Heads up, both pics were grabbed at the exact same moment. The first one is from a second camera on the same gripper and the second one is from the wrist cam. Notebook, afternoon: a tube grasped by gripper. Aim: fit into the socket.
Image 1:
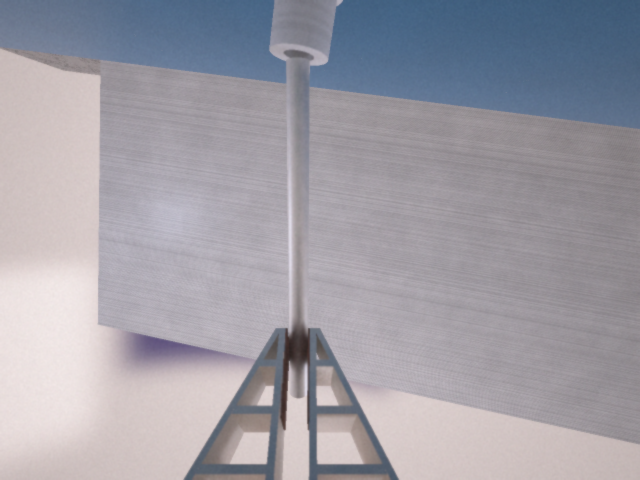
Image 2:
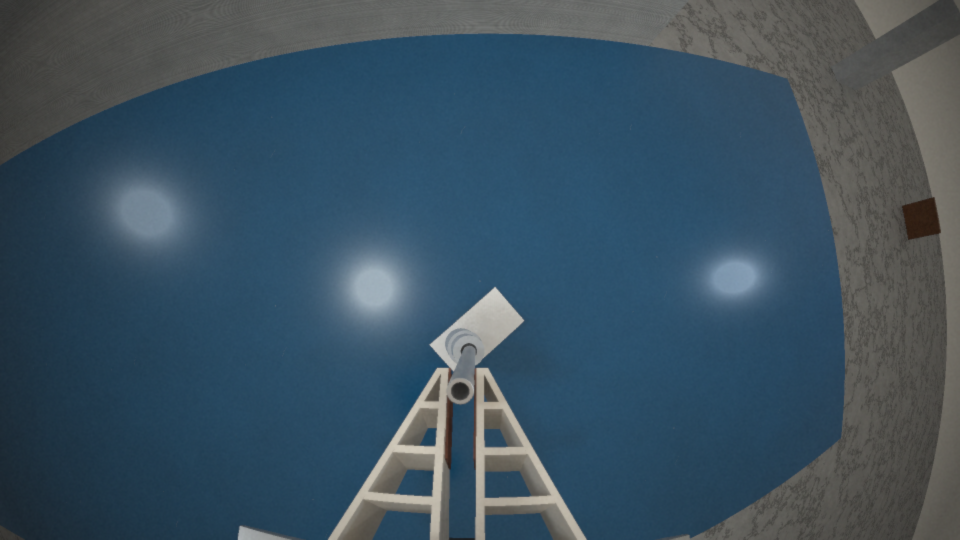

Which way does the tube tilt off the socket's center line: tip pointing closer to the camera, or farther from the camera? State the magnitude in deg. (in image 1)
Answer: Closer, 1°
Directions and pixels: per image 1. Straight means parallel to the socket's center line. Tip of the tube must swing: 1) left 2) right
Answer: 2
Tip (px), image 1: (297, 60)
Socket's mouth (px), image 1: (298, 55)
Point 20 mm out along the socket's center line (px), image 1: (290, 121)
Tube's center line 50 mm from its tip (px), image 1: (298, 217)
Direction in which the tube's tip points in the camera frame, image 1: [0.01, -0.97, -0.24]
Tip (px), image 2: (469, 352)
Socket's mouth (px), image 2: (468, 351)
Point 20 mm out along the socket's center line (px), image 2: (473, 355)
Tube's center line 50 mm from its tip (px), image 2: (467, 361)
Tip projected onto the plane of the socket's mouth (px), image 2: (469, 351)
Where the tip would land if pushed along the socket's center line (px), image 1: (298, 55)
